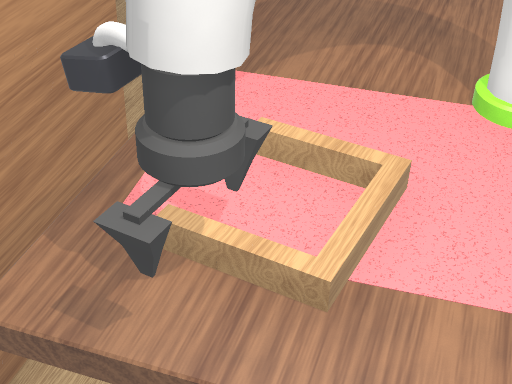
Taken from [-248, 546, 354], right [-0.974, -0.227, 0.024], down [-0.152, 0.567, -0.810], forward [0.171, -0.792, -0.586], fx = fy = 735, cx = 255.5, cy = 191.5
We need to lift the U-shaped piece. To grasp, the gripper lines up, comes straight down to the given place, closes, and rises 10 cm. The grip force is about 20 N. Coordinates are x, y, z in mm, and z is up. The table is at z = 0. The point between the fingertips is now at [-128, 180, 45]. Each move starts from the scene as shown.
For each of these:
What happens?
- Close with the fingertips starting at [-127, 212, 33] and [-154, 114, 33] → The fingers miss it, and close on air.
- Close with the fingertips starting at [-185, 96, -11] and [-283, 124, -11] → A finger hits the table on the way in.
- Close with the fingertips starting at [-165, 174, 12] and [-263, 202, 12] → A finger hits the U-shaped piece on the way in.
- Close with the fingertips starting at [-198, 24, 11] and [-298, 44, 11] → A finger hits the U-shaped piece on the way in.
